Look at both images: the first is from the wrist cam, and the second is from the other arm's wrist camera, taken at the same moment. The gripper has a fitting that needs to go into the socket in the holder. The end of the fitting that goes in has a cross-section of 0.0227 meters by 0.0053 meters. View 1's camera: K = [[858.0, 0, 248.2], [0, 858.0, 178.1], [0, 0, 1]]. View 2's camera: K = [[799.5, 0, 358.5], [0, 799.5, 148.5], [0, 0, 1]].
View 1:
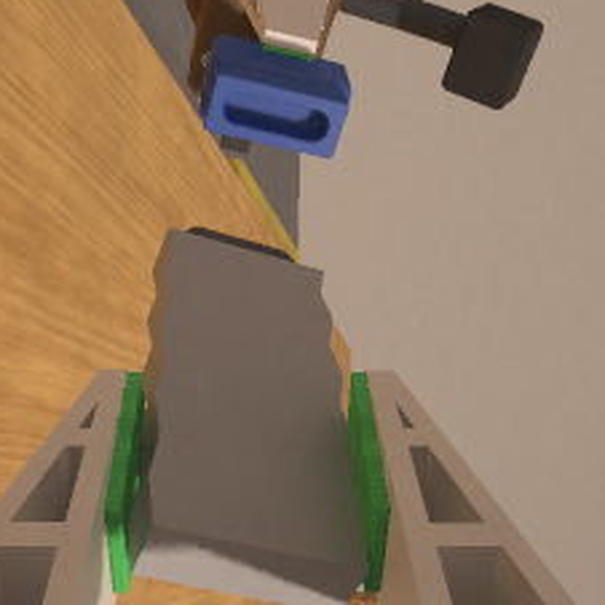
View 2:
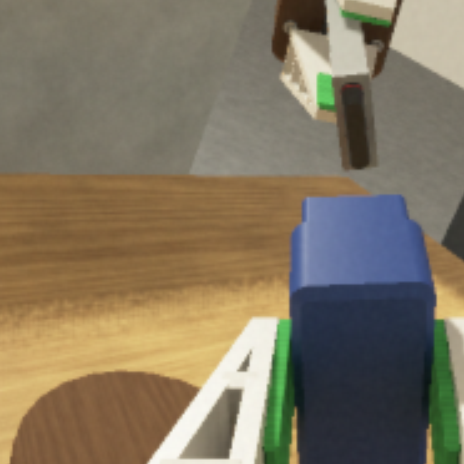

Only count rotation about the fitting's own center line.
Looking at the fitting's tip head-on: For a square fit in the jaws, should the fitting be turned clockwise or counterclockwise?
clockwise
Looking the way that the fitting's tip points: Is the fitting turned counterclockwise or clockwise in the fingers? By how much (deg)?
clockwise, 20°
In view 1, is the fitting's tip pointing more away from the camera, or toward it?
away
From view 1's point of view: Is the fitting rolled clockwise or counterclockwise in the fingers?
clockwise
